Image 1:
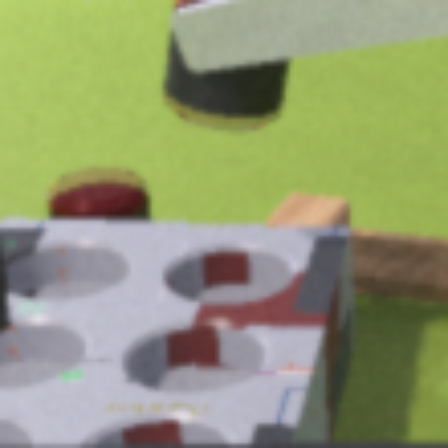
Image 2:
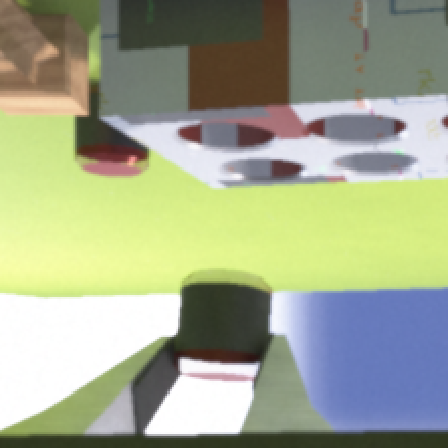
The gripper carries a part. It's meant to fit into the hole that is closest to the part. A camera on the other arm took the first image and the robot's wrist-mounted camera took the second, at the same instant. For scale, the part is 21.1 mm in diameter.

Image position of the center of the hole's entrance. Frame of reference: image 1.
(230, 272)
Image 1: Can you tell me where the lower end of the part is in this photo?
(221, 112)
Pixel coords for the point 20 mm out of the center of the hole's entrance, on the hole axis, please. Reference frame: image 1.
(224, 176)
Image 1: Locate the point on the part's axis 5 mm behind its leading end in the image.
(225, 86)
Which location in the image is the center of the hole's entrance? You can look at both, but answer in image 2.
(226, 138)
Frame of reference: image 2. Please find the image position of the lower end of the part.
(227, 279)
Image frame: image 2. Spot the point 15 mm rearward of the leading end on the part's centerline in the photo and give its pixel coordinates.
(222, 342)
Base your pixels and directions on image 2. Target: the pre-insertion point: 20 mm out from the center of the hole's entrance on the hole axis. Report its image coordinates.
(226, 223)
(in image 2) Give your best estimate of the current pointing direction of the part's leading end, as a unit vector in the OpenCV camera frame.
[0.04, -0.97, 0.22]
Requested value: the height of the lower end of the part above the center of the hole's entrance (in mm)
33.0 mm
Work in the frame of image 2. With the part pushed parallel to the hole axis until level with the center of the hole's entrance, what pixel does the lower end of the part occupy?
(227, 138)
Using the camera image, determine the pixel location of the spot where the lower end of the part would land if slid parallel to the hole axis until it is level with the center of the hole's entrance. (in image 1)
(232, 273)
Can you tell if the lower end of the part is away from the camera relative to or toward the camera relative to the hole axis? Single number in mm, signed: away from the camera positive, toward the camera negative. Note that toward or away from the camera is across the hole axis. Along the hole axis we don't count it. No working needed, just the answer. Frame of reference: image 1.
-0.5
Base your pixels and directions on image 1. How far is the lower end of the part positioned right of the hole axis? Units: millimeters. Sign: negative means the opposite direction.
+0.2
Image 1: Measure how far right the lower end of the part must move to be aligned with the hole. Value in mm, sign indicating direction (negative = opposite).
-0.2
